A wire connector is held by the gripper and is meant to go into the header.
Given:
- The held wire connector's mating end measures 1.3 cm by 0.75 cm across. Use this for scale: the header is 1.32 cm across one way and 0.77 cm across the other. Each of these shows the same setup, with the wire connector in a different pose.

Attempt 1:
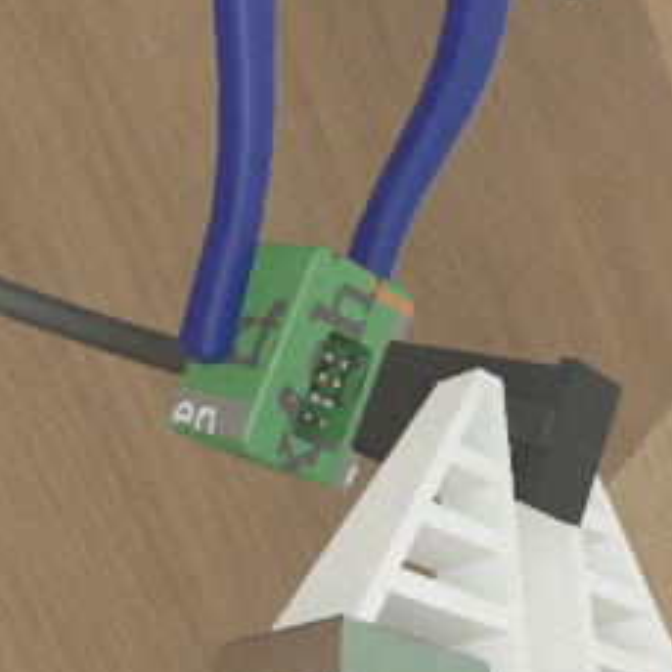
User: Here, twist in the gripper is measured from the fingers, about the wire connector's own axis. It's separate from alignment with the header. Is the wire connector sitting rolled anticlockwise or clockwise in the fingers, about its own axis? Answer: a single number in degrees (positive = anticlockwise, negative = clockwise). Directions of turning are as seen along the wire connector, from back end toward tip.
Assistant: 0.0

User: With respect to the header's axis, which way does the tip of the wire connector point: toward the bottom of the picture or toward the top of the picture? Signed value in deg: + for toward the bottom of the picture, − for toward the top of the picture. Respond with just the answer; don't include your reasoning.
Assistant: 0.0

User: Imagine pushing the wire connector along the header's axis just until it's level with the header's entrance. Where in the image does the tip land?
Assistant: (334, 392)

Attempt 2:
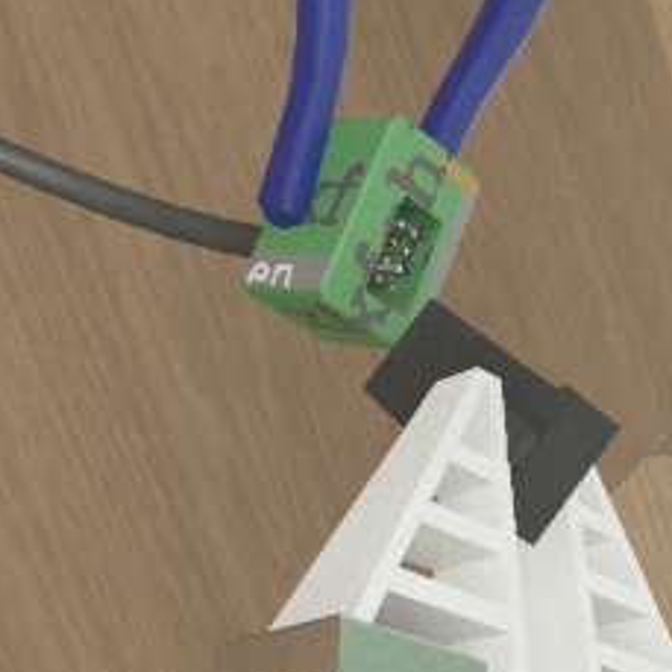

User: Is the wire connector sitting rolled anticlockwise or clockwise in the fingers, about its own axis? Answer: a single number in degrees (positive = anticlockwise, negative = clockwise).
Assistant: -5.3

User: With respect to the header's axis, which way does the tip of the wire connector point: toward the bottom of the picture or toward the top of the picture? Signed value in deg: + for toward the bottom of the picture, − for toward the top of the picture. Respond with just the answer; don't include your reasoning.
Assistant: -18.6

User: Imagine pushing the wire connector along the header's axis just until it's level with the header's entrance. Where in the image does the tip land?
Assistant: (365, 349)
